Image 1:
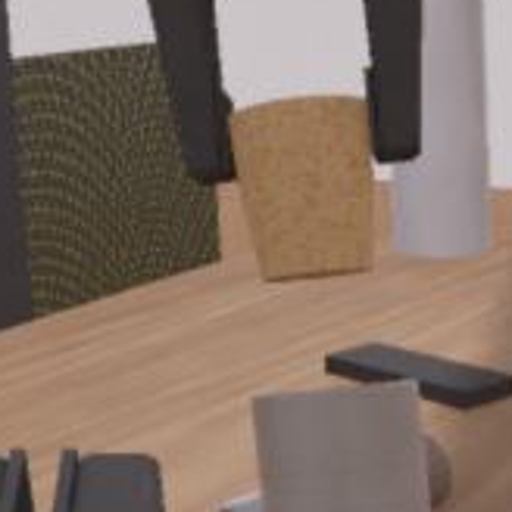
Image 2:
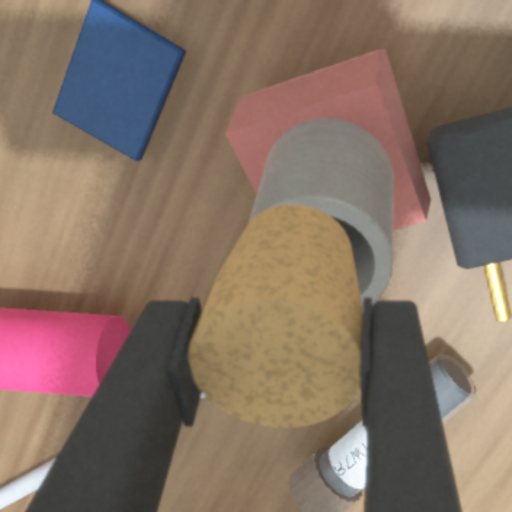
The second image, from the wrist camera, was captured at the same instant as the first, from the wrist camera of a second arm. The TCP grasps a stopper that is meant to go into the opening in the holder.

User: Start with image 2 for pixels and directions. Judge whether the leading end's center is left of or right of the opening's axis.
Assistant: left

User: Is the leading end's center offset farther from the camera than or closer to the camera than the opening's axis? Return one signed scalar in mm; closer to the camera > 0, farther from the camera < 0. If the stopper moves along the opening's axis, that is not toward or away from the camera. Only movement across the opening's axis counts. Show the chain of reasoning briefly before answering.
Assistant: Image 2: leading end at (296, 252), opening at (317, 263)
Image 1: leading end at (318, 275), opening at (334, 387)
Let g be the gap along the axis, d the offset away from image 2's camera, and s the offset to the right in image 2
s ≈ -4.0 mm
In image 2 it looks -1.2 mm out along the axis: 0.58 g + 0.82 d + 0.02 s = -1.2
In image 1 it looks 18.8 mm out along the axis: 1.0 g = 18.8
Solving: g = 18.8 mm, d = -14.7 mm
So: +14.7

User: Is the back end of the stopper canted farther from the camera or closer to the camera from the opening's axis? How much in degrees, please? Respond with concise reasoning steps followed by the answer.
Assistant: If it were straight, the stopper would be seen about 35° from end-on
It's seen about 34° from end-on
Its back end leans 35 - 34 = 1° closer to the camera, so its leading end points farther from the camera
So: 1 deg closer
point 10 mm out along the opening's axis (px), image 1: (328, 331)
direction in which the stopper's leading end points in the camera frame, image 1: [0.11, 0.99, 0.11]
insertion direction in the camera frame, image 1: [0.10, 0.99, 0.11]
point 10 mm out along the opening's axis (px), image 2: (313, 294)
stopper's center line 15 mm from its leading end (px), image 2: (286, 309)
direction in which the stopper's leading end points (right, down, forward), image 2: [-0.01, -0.65, 0.76]
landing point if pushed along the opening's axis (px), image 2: (307, 194)
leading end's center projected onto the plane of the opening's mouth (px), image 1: (329, 388)
